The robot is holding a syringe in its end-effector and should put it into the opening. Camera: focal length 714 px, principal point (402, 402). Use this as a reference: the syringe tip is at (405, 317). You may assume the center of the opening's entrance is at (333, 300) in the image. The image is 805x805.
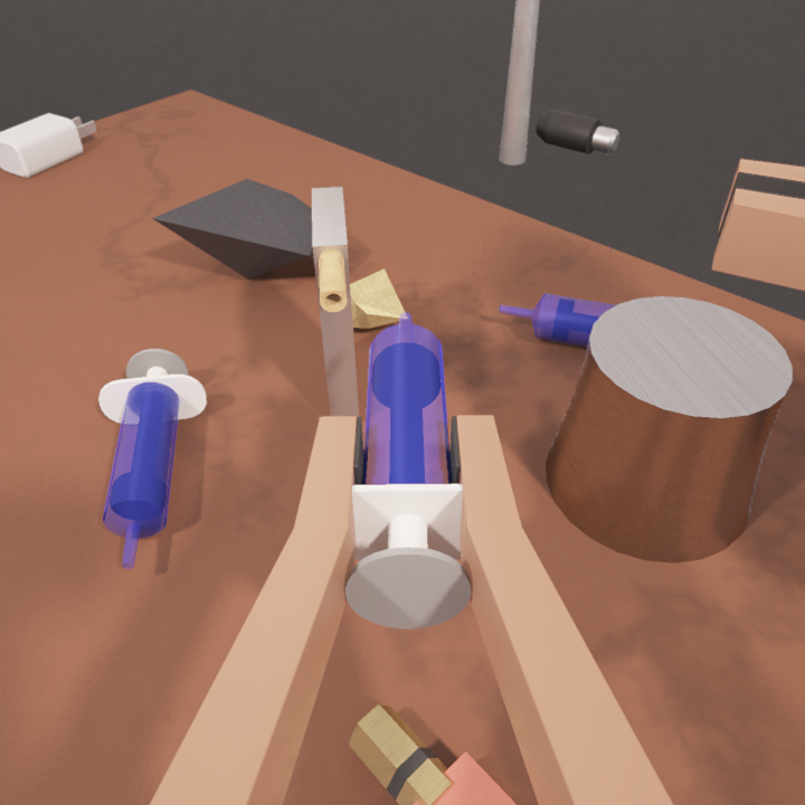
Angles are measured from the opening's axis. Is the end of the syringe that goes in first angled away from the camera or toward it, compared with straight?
away

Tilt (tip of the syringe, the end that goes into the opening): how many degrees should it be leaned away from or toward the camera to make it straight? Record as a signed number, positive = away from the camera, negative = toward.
-3°

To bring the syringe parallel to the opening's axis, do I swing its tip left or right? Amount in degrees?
left, 6°

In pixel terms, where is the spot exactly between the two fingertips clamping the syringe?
(406, 443)

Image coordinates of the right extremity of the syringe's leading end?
(411, 317)

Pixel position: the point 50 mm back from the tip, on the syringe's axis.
(406, 446)

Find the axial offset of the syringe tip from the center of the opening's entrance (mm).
11 mm

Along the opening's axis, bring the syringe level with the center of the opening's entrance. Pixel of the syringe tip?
(401, 293)
